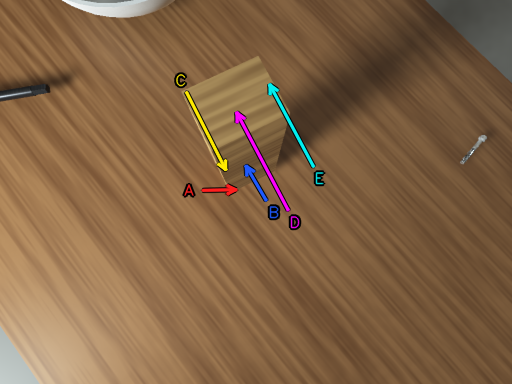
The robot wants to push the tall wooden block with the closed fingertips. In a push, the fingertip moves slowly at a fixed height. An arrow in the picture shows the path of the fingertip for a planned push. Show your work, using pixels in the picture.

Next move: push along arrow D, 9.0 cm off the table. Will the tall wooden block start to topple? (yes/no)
Center of mass: (240, 142)
Path: (288, 209) to (236, 113)
The push is 9.0 cm up, and the edge of the base is 1.4 cm past the center of mass.
Tipping takes table friction over about 0.2, and most tables have more.
Answer: yes
